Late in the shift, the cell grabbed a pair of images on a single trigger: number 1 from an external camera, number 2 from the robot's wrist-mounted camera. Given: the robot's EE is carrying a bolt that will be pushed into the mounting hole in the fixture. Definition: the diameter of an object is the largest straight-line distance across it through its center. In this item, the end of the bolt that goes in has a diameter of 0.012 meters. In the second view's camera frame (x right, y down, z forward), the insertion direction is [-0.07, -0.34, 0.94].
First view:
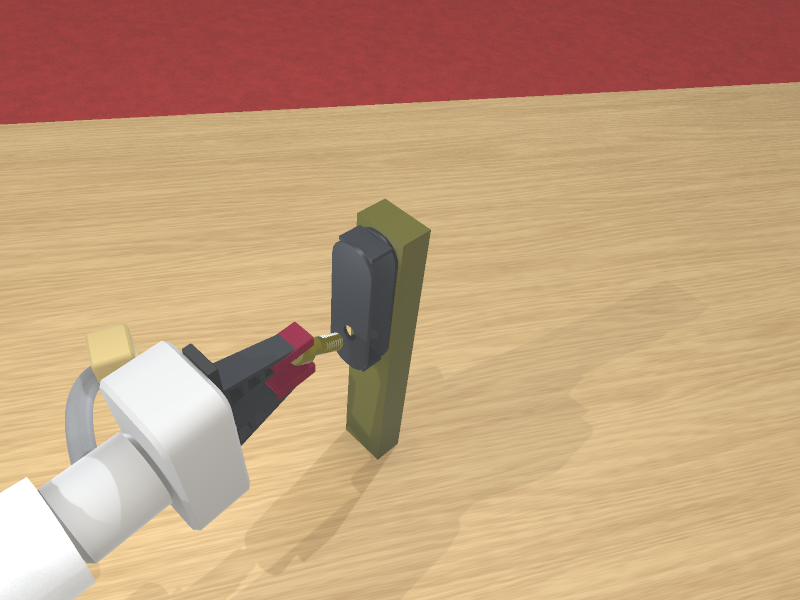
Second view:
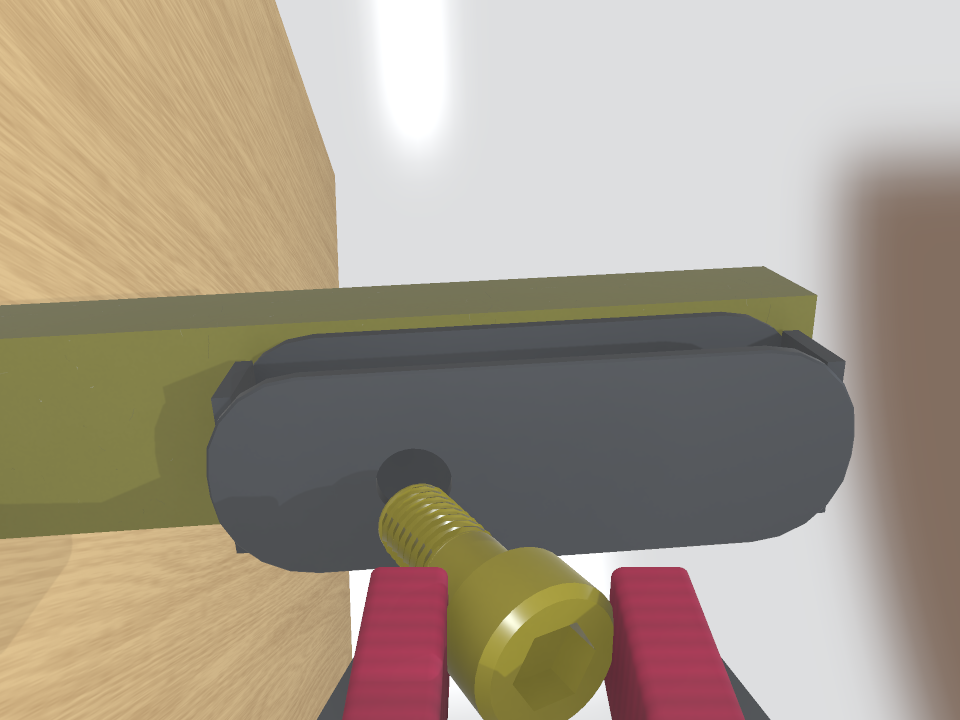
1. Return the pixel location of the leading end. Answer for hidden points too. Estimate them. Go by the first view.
(337,341)
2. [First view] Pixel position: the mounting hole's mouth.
(349,333)
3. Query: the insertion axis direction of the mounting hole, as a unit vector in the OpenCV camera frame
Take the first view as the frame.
[0.70, -0.46, 0.54]
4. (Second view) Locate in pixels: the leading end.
(413,518)
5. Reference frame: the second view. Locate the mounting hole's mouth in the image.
(414,482)
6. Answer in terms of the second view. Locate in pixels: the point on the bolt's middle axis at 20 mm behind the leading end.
(478,586)
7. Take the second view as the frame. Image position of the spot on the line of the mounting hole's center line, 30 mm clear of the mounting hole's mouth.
(412,600)
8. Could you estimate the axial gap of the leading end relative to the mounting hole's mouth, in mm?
10.9
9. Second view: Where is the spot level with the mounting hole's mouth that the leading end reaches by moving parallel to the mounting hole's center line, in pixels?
(414,482)
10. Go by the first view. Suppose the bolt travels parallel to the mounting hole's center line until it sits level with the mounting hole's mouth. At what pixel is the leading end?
(349,333)
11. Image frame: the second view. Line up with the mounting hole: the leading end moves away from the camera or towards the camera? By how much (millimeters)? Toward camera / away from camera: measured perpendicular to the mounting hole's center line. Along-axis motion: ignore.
0.0 mm
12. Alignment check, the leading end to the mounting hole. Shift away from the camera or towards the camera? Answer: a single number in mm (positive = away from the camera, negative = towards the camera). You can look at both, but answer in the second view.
0.0
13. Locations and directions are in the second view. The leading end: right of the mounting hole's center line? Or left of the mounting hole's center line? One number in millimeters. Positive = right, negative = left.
0.0
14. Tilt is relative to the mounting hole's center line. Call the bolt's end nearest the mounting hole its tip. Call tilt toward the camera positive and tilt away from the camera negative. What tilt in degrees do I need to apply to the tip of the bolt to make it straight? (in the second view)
+3.9°
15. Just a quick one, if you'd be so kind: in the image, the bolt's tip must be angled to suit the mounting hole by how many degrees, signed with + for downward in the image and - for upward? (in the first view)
-14.6°
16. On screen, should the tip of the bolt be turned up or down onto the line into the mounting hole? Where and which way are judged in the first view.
up
